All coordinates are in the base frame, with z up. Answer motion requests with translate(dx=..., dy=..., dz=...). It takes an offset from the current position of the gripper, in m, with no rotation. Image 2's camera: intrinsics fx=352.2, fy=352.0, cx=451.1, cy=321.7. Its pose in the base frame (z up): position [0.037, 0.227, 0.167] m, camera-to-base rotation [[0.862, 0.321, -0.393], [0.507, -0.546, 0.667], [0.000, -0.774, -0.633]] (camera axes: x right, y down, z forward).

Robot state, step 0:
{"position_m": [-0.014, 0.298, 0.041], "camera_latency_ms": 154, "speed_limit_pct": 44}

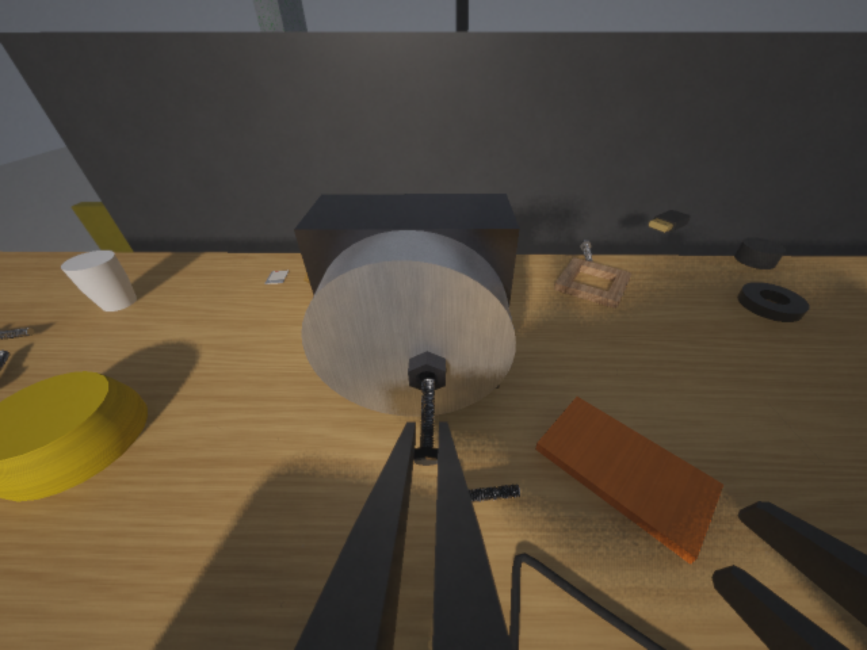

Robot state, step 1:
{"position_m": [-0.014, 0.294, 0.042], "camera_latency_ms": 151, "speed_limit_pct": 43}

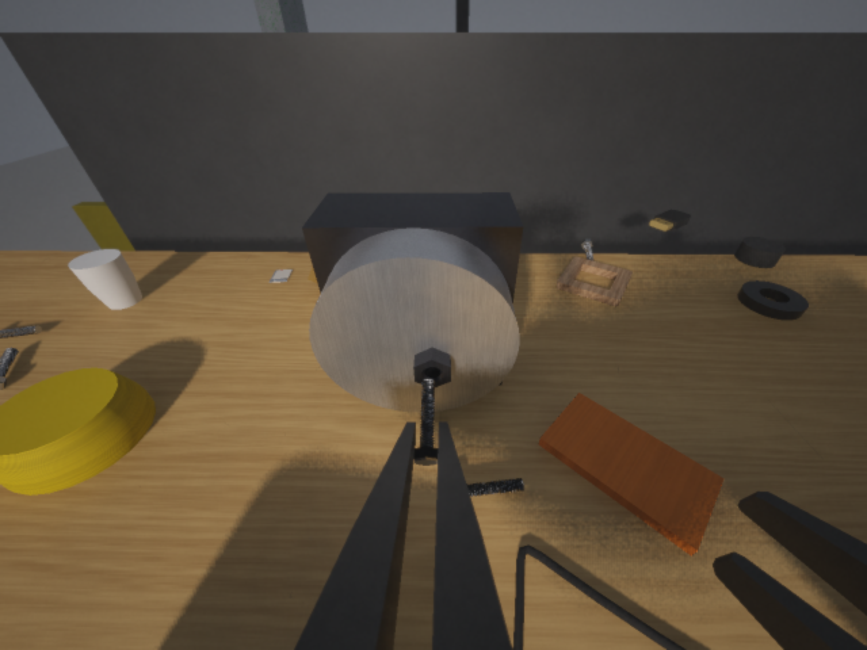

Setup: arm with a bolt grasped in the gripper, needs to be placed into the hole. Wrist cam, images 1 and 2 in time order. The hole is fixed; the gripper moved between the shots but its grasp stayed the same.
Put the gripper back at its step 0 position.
translate(dx=0.000, dy=0.004, dz=-0.001)
